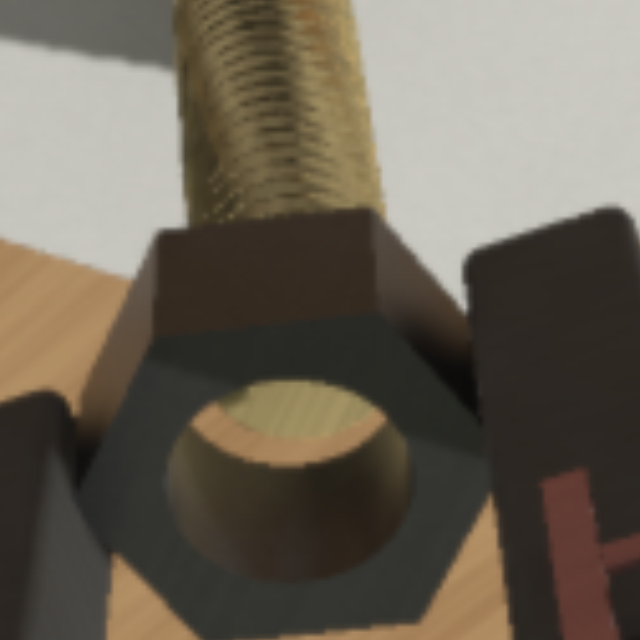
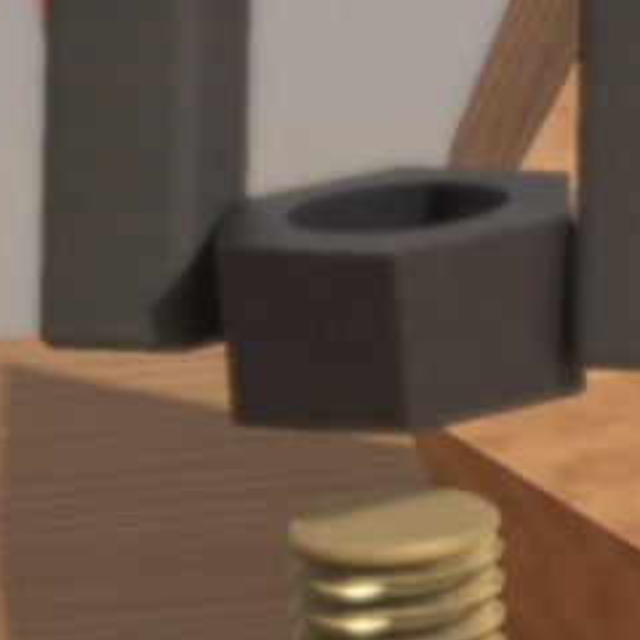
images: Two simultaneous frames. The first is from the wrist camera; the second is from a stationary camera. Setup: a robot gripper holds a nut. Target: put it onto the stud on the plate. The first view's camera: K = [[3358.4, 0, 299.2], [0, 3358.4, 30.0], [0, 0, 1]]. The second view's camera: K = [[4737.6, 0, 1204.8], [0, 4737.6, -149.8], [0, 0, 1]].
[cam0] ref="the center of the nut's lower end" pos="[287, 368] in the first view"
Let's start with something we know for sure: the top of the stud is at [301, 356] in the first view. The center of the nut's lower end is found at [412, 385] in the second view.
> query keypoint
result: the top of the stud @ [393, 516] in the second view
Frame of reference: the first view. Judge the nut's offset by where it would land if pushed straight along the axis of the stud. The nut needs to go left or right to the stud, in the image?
Right
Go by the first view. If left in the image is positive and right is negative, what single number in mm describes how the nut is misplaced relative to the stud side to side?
+1 mm
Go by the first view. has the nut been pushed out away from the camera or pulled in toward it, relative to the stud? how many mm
pulled in toward the camera, 3 mm
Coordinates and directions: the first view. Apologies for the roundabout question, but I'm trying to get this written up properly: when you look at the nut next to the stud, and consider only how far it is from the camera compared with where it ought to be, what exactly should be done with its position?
Move it farther from the camera
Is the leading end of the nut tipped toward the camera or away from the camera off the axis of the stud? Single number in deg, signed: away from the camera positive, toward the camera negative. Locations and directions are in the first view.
0
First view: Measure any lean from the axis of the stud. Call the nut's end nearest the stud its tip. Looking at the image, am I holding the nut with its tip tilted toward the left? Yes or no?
No
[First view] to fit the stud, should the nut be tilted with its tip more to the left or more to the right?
left
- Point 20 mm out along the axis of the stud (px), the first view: [333, 630]
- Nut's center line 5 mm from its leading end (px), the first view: [289, 434]
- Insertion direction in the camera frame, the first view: [-0.06, -0.47, 0.88]
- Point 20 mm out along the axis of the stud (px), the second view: [376, 92]
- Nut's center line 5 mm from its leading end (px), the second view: [403, 281]
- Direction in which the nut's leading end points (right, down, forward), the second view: [0.06, 0.99, 0.16]
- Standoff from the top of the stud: 5 mm
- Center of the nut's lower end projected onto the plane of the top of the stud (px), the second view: [416, 496]
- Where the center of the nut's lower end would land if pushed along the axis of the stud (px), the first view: [280, 302]
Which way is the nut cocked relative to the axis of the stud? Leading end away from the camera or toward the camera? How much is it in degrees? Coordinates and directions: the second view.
1° toward
